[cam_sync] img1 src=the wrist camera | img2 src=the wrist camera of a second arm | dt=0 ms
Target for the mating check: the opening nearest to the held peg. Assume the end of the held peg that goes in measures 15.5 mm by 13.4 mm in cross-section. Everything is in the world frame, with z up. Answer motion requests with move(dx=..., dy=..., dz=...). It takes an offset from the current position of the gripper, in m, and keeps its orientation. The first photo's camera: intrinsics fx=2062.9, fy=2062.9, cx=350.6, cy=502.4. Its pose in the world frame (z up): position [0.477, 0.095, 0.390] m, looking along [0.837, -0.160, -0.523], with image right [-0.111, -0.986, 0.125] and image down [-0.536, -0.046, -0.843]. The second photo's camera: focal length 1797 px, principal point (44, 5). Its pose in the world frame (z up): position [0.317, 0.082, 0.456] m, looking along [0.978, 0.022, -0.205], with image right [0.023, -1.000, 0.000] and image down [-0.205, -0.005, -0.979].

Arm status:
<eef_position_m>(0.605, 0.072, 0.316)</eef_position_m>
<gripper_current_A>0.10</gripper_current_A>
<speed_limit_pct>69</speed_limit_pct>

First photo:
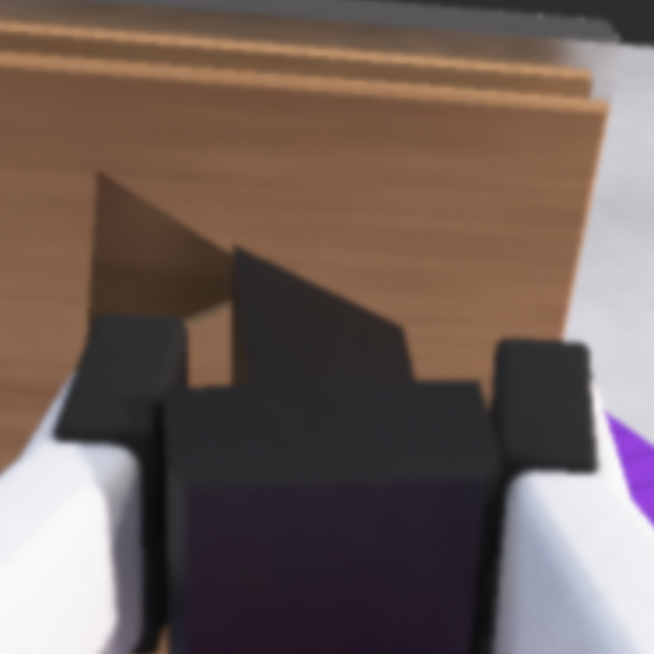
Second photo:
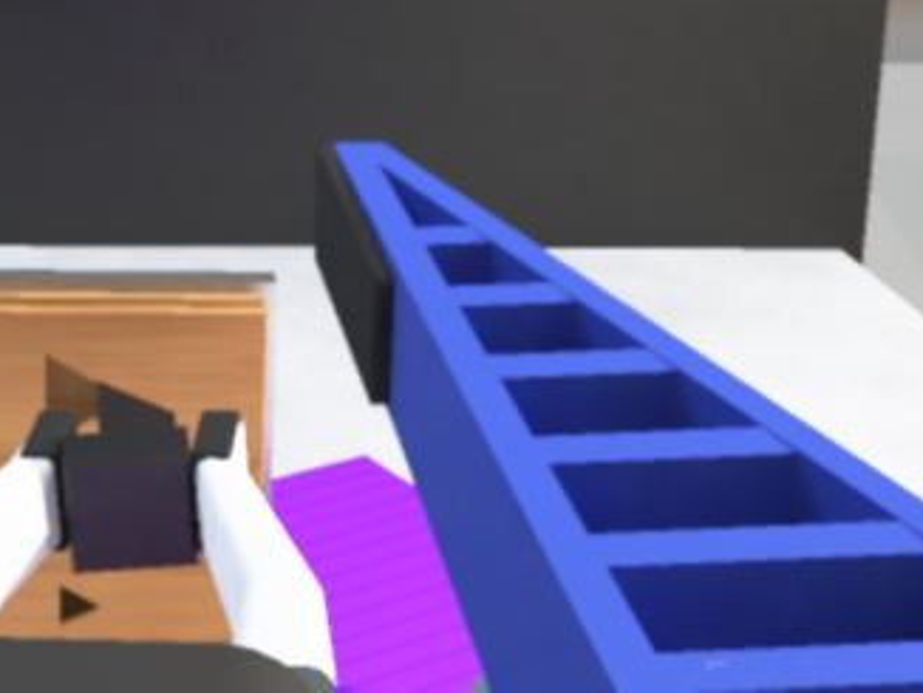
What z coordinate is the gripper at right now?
0.316
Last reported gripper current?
0.10 A
